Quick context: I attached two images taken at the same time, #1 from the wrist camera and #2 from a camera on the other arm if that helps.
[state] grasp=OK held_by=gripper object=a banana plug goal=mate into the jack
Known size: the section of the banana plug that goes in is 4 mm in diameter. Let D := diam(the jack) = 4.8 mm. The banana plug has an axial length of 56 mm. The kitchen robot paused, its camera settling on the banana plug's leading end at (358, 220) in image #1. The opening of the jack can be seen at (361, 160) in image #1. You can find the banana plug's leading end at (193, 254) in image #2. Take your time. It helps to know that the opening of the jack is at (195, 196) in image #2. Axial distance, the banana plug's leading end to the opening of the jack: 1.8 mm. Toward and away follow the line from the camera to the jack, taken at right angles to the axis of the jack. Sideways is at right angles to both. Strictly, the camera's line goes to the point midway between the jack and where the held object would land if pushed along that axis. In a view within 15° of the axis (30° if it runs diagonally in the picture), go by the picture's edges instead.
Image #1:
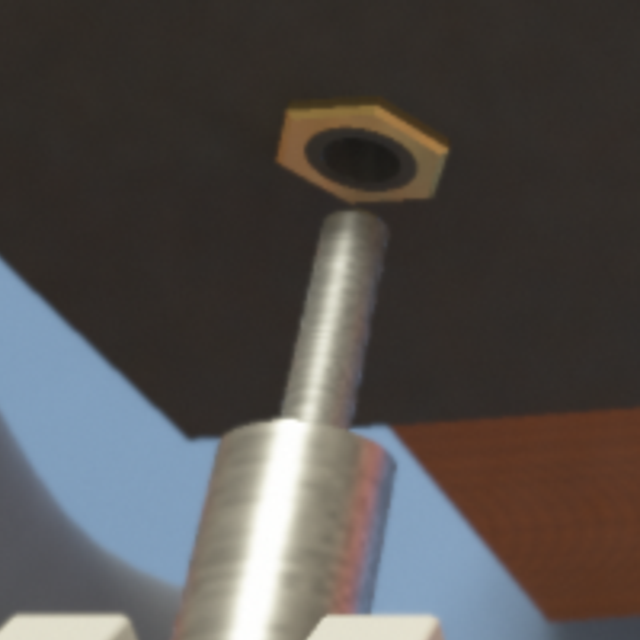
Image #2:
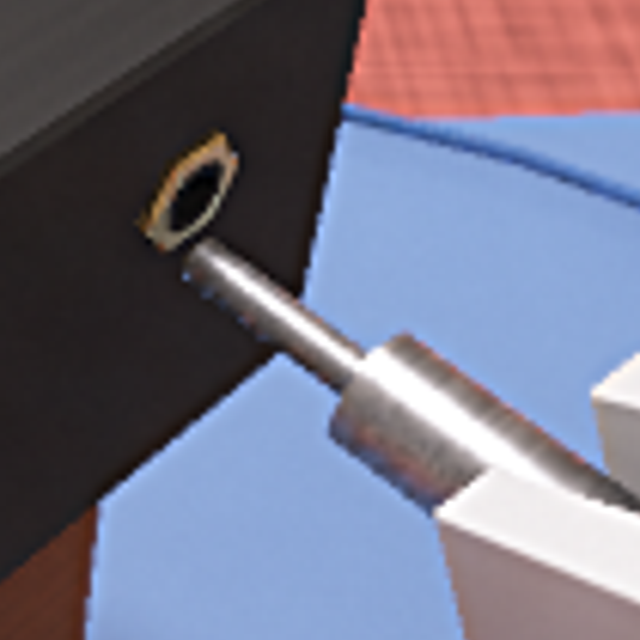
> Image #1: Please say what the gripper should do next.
Shift the banana plug 0.0006 m to the left and 0.0044 m toward the viewer. Then guide it straight in.
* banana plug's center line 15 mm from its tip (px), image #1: (317, 416)
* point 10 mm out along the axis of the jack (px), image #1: (333, 285)
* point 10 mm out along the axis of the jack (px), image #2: (292, 264)
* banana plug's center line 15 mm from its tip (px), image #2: (339, 363)
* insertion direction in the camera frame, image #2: [-0.71, -0.52, 0.47]
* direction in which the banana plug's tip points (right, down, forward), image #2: [-0.71, -0.54, 0.46]
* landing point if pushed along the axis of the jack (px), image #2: (176, 242)
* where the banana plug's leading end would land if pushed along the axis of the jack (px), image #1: (362, 199)

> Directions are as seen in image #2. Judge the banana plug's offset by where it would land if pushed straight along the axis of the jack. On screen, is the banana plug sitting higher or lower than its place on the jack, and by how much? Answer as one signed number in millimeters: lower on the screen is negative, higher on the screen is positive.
-3.9 mm

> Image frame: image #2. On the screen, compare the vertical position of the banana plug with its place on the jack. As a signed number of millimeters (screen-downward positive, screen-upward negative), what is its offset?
+3.9 mm
